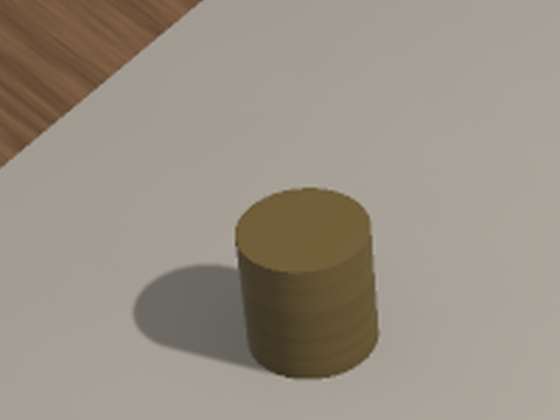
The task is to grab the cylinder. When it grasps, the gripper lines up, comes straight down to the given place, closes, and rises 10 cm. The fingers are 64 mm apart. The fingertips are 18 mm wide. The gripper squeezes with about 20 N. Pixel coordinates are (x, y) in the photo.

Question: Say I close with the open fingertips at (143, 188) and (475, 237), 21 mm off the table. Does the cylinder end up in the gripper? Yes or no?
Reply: Yes
